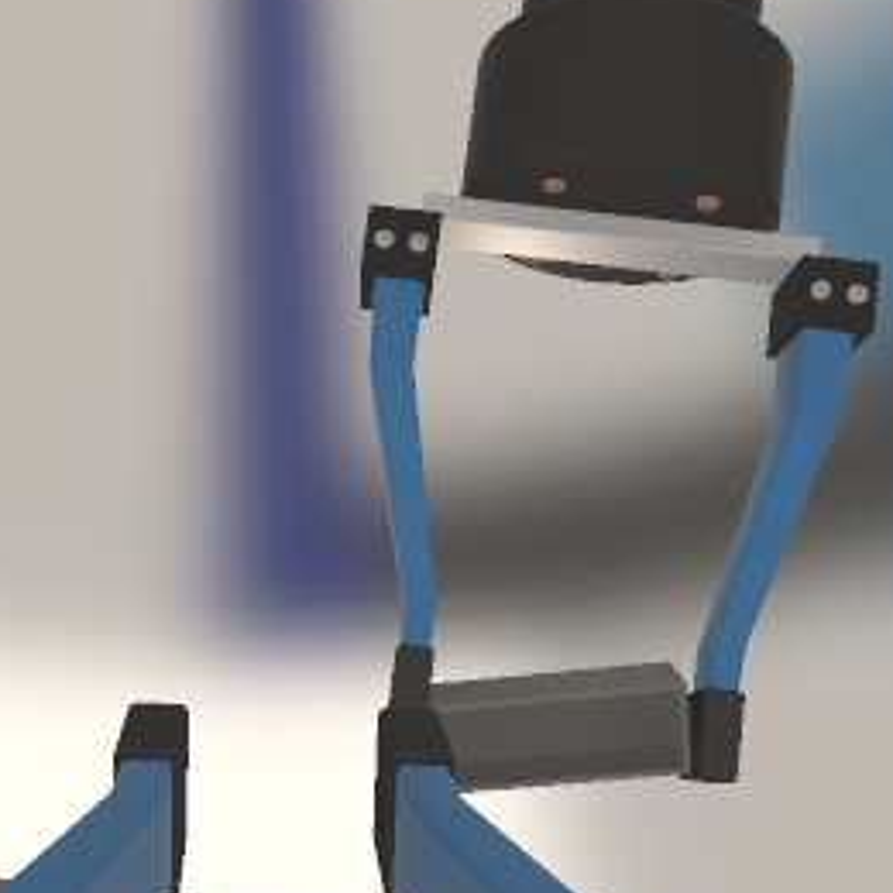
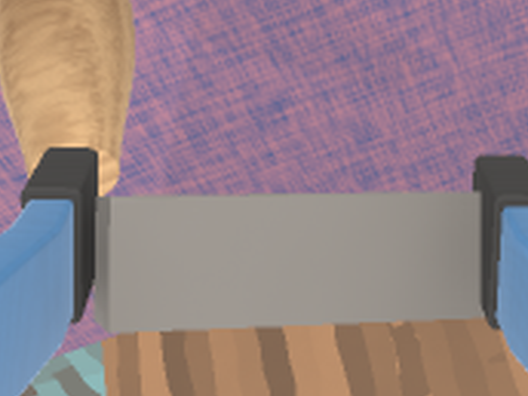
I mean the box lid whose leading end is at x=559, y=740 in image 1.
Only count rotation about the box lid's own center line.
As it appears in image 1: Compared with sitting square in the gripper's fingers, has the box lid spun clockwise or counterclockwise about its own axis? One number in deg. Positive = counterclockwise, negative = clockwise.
13.5

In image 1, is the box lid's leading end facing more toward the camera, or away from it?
toward
